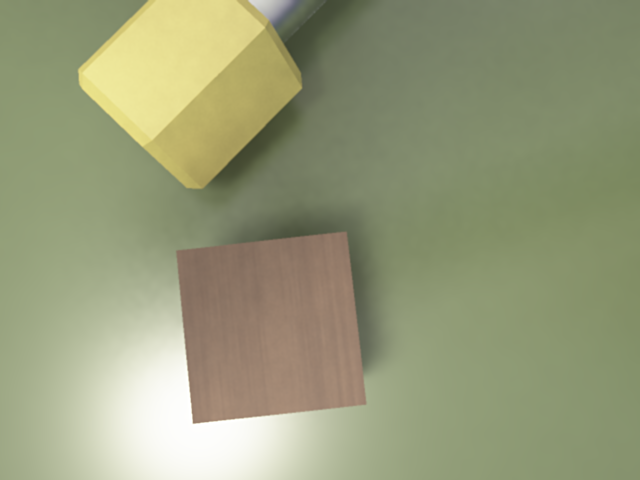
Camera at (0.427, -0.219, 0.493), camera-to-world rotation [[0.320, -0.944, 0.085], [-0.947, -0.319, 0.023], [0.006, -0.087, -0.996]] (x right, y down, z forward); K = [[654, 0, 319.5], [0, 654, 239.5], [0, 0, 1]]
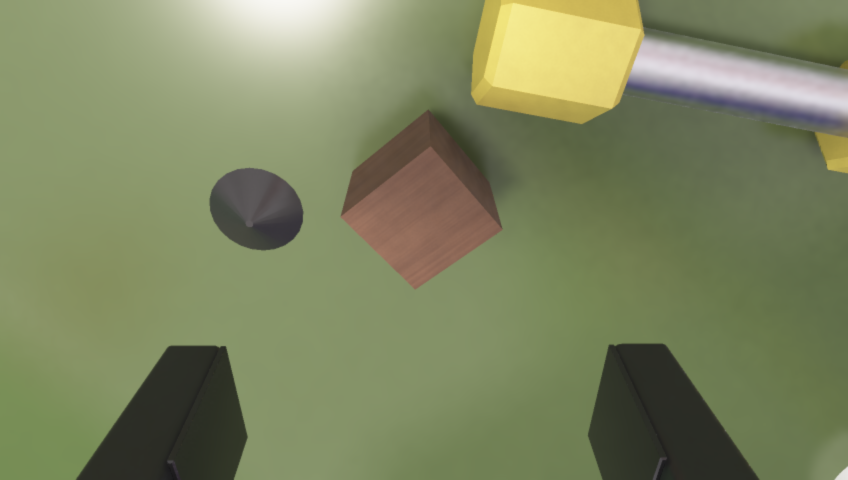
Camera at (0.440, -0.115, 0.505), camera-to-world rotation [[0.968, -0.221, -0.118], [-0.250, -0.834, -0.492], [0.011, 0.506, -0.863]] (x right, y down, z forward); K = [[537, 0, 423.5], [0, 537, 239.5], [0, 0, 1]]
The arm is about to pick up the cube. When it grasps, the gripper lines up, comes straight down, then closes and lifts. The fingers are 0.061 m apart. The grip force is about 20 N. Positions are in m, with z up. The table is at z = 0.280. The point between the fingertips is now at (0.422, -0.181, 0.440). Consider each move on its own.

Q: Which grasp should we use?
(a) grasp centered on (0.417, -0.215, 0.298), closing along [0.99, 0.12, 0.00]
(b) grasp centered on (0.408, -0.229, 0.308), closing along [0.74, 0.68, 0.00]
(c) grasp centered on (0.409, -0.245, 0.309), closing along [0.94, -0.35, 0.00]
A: (a)

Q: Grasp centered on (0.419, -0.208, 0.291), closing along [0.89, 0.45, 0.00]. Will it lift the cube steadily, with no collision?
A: Yes

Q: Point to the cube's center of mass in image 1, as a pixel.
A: (275, 323)

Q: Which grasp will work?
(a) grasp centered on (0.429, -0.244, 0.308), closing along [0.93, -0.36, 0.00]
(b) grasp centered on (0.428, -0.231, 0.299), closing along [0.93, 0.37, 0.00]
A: (b)

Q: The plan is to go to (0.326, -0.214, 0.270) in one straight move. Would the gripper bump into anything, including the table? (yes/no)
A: yes

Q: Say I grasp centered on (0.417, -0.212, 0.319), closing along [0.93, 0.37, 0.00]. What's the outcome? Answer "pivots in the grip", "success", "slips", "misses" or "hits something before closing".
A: success

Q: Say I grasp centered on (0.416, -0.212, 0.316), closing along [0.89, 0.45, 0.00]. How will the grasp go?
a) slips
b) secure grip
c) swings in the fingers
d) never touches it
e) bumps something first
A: b

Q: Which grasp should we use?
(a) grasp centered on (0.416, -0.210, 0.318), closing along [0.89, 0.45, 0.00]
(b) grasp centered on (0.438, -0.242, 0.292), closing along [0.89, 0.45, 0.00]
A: (a)

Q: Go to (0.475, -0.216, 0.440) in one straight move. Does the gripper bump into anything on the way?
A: No

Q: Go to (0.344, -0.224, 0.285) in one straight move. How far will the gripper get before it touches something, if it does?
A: About 0.133 m
